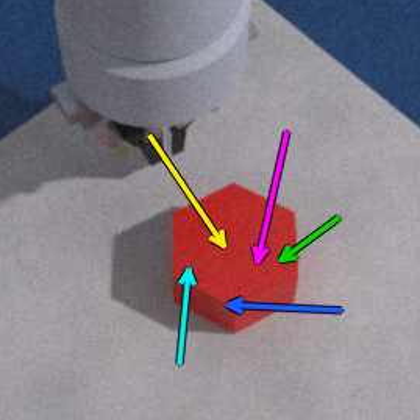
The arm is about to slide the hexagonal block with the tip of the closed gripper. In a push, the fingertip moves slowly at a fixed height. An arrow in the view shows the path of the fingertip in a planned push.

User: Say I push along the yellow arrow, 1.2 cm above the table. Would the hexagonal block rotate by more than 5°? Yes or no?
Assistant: No

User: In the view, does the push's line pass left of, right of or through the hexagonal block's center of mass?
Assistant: Through it

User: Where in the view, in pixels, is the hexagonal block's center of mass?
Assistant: (233, 257)

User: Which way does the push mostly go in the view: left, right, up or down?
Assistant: down

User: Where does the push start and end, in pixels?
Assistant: From (150, 136) to (223, 245)
